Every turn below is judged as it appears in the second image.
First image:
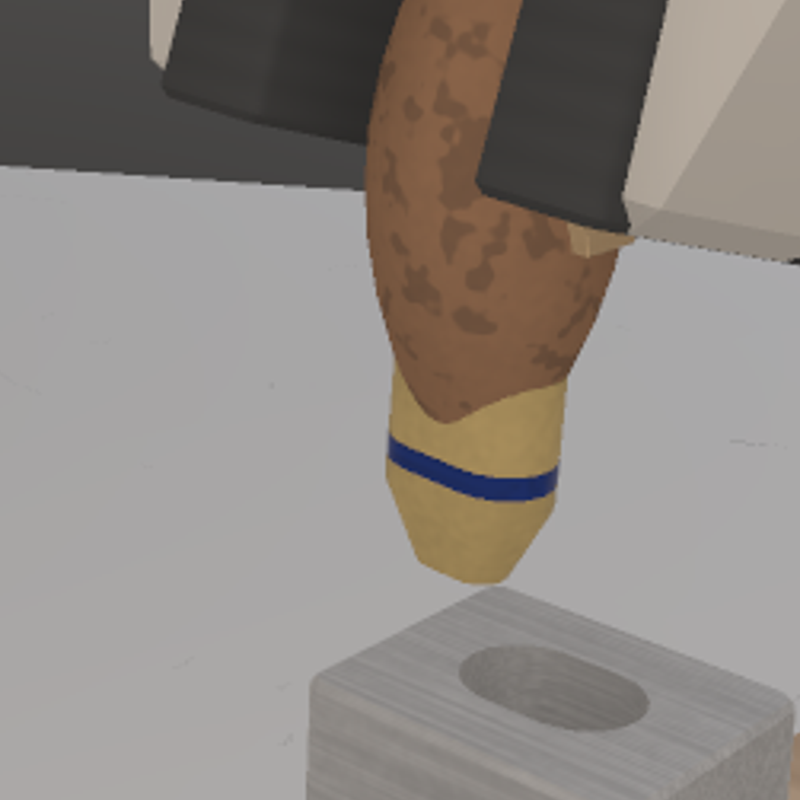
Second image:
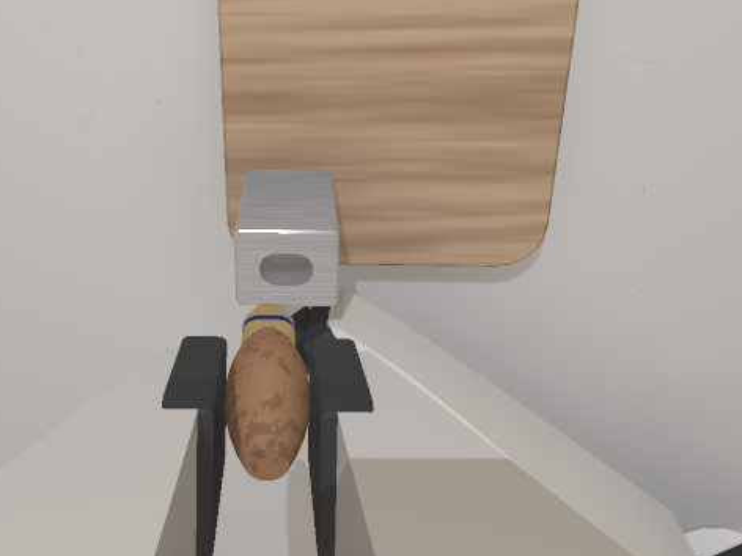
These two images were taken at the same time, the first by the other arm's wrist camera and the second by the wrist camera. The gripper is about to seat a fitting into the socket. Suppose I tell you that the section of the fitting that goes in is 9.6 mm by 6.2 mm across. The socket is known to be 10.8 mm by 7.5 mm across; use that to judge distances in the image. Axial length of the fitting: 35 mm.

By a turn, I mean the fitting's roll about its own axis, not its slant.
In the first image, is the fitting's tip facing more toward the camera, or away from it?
away
